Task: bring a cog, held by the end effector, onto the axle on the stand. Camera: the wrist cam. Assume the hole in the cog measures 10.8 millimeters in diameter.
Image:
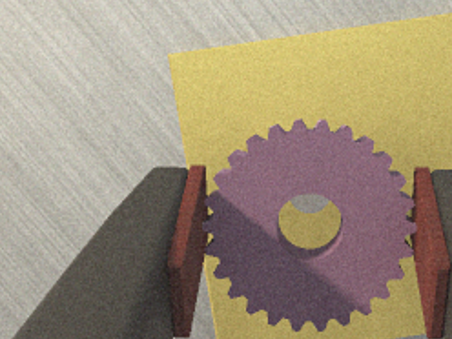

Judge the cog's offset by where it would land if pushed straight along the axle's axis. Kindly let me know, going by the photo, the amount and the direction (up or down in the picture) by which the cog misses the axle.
Up, 2.3 mm

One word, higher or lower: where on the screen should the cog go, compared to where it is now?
lower

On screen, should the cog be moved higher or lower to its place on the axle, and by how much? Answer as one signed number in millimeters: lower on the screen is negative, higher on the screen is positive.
-2.3 mm
